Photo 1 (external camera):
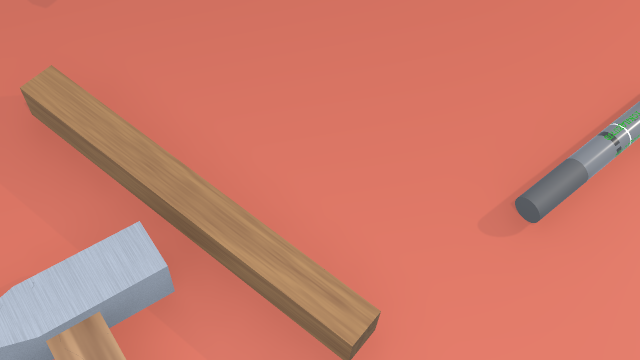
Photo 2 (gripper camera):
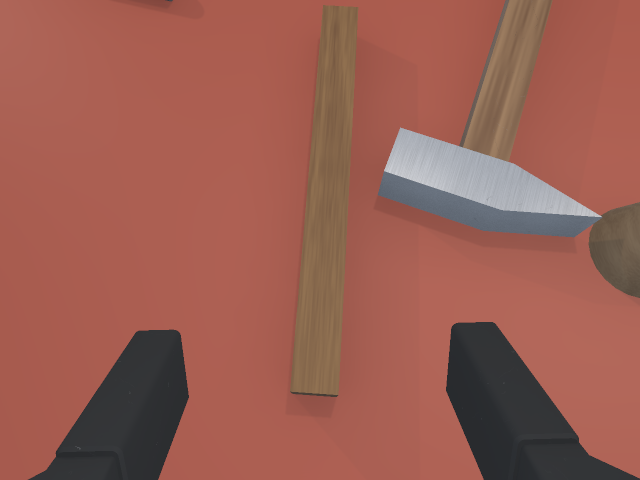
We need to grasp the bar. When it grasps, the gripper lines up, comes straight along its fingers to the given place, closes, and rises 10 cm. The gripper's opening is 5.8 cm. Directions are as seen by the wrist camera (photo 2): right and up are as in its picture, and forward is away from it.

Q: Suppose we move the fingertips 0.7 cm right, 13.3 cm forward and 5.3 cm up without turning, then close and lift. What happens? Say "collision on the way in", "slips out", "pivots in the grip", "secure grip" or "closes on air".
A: closes on air

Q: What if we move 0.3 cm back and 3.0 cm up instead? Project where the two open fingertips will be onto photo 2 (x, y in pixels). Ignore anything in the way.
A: [181, 227] and [452, 221]

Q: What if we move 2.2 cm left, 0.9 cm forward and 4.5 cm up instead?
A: [102, 167] and [344, 162]
